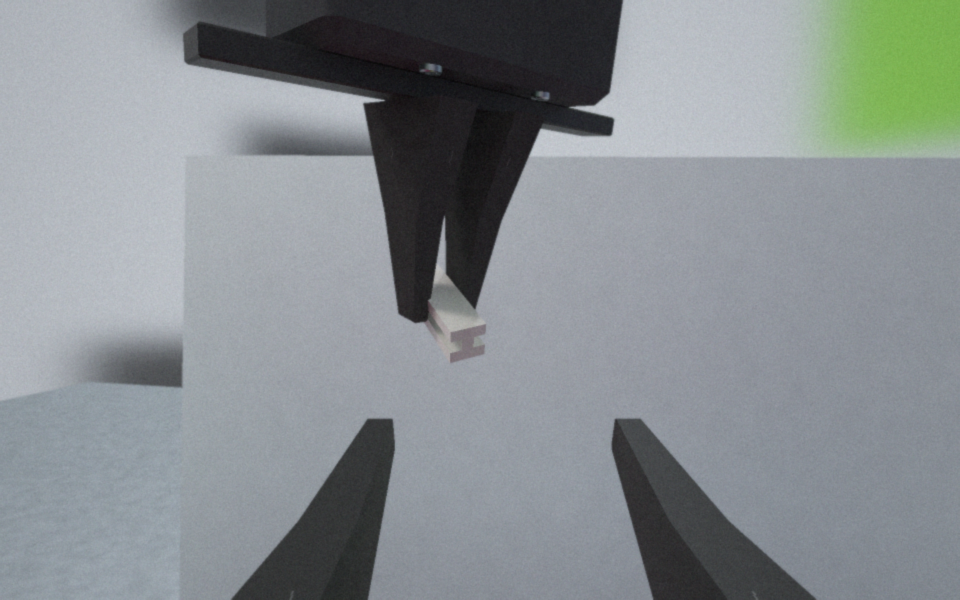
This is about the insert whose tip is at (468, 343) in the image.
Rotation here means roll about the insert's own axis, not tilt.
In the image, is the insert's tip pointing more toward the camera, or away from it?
toward
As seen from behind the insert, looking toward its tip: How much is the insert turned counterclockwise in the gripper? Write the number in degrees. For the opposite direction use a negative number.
-13
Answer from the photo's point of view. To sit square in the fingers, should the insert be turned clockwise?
yes
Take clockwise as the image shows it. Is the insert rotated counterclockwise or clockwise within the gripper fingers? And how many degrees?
counterclockwise, 13°
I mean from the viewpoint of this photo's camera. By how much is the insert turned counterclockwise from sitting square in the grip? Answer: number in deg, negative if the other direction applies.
13
